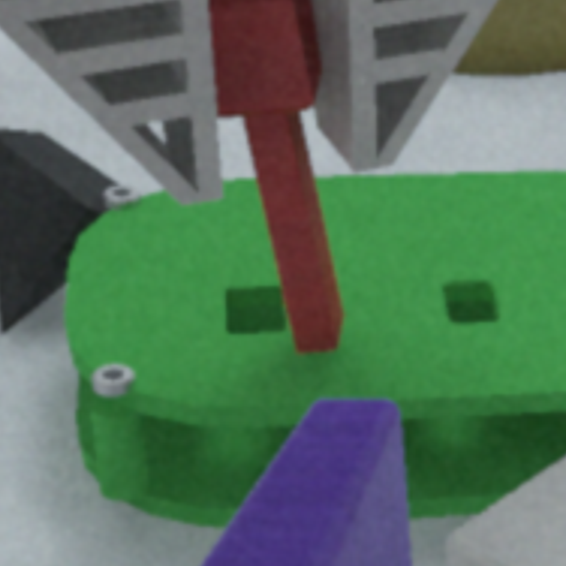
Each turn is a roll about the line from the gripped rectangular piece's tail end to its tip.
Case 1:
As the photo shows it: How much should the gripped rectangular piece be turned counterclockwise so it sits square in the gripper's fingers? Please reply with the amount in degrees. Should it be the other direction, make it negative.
+23

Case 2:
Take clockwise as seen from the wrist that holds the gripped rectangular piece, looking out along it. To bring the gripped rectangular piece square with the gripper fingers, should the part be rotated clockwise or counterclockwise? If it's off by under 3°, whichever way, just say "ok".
counterclockwise

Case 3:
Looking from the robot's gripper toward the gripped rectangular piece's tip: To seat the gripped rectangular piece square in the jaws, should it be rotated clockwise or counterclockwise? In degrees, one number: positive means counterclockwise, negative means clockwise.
+23
